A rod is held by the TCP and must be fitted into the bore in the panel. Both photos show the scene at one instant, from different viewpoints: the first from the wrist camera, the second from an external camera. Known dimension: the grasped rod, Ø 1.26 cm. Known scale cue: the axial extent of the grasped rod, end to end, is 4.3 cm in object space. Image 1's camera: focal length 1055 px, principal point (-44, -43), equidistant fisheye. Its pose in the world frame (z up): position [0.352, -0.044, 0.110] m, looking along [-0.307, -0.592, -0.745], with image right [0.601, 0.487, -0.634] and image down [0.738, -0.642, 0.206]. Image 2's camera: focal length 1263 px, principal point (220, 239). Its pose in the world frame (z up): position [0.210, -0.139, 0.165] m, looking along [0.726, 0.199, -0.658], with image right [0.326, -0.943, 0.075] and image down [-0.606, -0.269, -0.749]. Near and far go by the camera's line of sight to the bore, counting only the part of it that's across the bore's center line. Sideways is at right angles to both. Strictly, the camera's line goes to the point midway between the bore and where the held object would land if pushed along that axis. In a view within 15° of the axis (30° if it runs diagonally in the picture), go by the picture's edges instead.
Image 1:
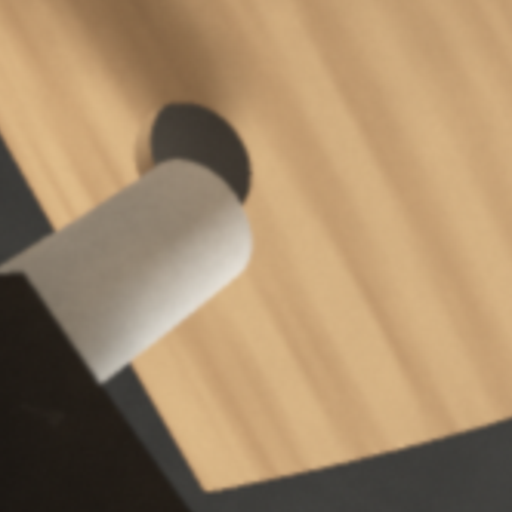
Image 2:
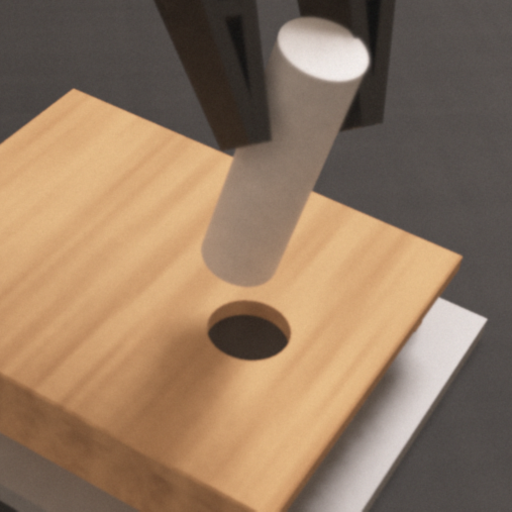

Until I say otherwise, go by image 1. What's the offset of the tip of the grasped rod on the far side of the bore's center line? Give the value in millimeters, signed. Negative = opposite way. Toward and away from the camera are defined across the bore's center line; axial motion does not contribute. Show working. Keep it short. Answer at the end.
Image 1: leading end at (195, 221), bore at (191, 164)
Image 2: leading end at (239, 256), bore at (248, 329)
Let g be the gap along the axis, d the offset away from image 1's camera, and s the offset downward in image 1
s ≈ 4.5 mm
In image 1 it looks 2.9 mm out along the axis: 0.58 g + 0.81 d - 0.03 s = 2.9
In image 2 it looks 11.3 mm out along the axis: 0.71 g - 0.15 d + 0.69 s = 11.3
Solving: g = 10.7 mm, d = -3.9 mm
Final answer: -3.9
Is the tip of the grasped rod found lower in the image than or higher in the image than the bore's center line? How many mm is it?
Lower, 4.5 mm
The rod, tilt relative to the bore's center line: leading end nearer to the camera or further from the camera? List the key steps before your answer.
If it were straight, the rod would be seen about 38° from end-on
It's seen about 49° from end-on
Its back end leans 49 - 38 = 11° further from the camera, so its leading end points nearer to the camera
Final answer: Nearer
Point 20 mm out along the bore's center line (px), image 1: (84, 246)
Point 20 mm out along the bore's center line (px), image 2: (260, 236)
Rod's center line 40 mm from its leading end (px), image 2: (315, 67)
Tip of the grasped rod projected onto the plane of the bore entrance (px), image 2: (234, 304)
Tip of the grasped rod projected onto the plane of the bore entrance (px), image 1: (245, 177)
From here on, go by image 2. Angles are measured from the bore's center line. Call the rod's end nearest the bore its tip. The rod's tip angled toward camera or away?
away
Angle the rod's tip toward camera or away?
toward
